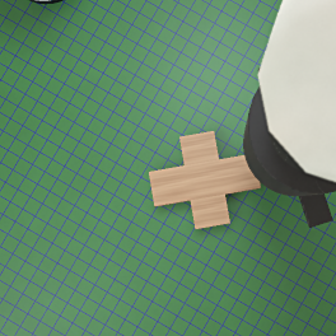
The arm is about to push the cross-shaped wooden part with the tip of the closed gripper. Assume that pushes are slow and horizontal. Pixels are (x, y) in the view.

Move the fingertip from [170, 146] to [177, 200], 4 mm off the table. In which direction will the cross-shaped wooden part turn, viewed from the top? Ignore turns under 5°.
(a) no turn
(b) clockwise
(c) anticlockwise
c
